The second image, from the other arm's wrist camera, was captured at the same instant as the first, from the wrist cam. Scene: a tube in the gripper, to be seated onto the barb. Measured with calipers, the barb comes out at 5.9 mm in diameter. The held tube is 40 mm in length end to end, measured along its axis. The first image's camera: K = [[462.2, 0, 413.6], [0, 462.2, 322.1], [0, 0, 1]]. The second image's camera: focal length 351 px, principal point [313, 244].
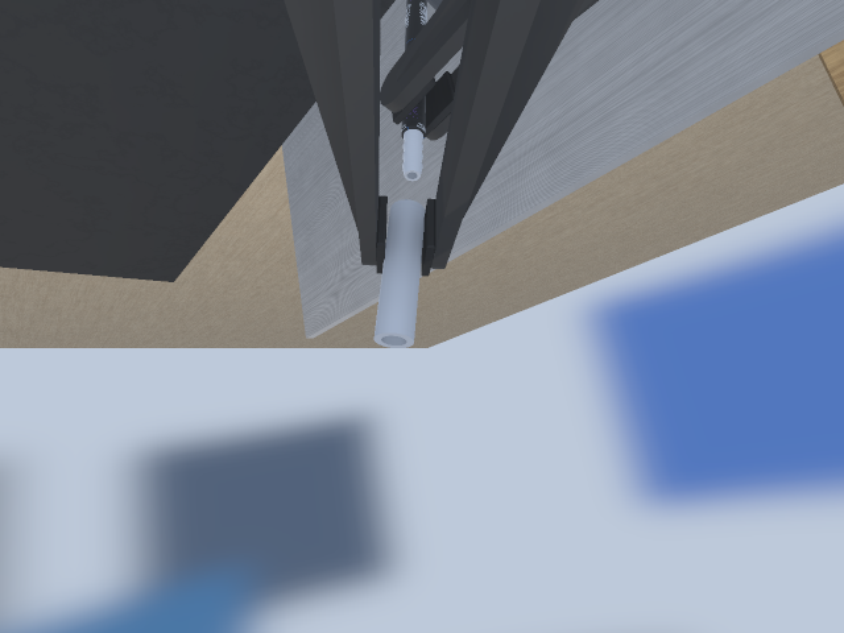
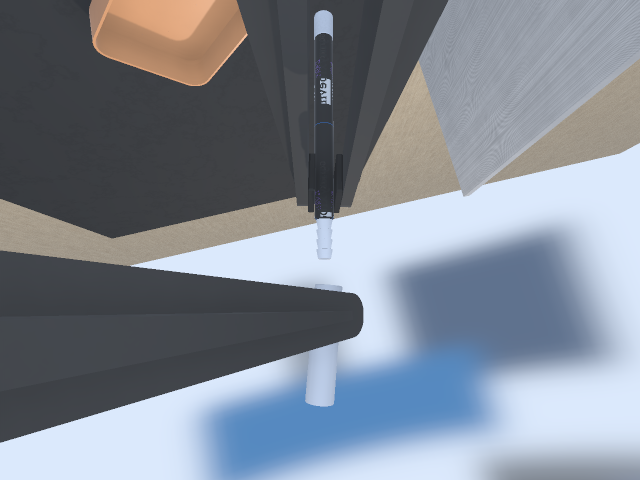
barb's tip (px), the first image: [412, 175]
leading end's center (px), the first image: [407, 210]
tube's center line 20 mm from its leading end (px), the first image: [401, 271]
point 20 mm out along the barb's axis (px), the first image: [410, 237]
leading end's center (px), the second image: [328, 285]
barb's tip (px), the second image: [324, 258]
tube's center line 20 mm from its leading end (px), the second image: [324, 342]
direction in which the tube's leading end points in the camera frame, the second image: [0.08, -0.98, 0.15]
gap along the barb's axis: 9.1 mm
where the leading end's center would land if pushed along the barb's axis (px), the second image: [328, 259]
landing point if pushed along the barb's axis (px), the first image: [408, 183]

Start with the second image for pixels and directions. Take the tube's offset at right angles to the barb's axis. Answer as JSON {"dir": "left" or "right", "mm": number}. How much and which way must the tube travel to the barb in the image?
{"dir": "left", "mm": 1.4}

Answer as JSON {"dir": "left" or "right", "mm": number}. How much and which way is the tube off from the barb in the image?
{"dir": "right", "mm": 1.4}

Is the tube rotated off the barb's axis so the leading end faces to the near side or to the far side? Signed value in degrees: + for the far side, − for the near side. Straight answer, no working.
0

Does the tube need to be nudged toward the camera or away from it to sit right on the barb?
Toward it

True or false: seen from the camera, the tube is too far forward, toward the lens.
False

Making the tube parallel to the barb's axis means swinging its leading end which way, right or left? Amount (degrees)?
5° left

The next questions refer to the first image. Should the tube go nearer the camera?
Yes

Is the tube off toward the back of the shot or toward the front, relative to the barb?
Toward the back

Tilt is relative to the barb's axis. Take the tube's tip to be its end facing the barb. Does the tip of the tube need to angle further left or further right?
Further left

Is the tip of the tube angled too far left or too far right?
Too far right
